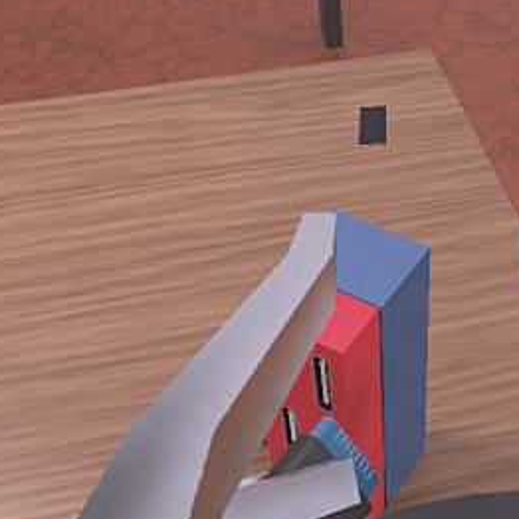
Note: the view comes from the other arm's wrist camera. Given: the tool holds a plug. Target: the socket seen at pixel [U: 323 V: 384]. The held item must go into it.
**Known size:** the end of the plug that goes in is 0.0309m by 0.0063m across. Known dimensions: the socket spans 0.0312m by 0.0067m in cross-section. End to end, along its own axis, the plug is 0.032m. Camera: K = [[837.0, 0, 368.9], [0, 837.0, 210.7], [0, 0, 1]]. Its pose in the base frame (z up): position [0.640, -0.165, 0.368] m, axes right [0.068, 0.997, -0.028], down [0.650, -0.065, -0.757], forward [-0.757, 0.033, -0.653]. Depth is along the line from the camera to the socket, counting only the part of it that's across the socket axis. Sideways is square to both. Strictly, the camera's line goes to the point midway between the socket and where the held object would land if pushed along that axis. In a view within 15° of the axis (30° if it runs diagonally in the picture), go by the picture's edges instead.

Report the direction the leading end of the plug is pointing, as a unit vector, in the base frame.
[-0.79, 0.62, 0.03]
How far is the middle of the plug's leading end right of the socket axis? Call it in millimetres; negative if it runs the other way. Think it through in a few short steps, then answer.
Leading end at (353, 449), socket at (323, 384)
Gap along the axis ≈ 20.3 mm
Pushed straight in, it lands at (383, 406)
Its miss has a component of 61.4 px right
Scale that way ≈ 2.75 px/mm
Offset = 61.4 / 2.75 = 22.3 mm
Answer: 22.3
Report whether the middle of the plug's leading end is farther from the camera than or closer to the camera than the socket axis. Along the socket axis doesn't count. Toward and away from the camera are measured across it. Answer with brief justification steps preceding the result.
Leading end at (353, 449), socket at (323, 384)
Gap along the axis ≈ 20.3 mm
Pushed straight in, it lands at (383, 406)
Its miss has a component of 20.7 px closer to the camera
Scale that way ≈ 1.36 px/mm
Offset = 20.7 / 1.36 = 15.2 mm
Answer: Closer
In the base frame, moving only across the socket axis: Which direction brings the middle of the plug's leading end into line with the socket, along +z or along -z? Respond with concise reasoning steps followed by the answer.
Move right ≈ -22.3 mm, along [0.53, 0.75, -0.40]
Move farther from the camera ≈ 15.2 mm, along [-0.23, -0.33, -0.92]
z: -22.3 × -0.4 + 15.2 × -0.92 = -5.1 mm
Answer: -z
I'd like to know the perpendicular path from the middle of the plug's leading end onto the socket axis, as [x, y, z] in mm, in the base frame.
[-15.4, -21.6, -5.0]
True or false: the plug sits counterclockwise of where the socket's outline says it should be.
True.
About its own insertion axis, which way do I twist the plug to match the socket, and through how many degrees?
Clockwise, through 41 degrees.
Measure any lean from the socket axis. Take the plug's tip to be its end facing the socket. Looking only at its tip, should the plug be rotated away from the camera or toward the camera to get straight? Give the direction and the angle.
Away from the camera, 3°
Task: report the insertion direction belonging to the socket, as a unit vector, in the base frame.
[-0.81, 0.58, 0.00]
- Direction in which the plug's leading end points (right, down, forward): [0.56, -0.58, 0.59]
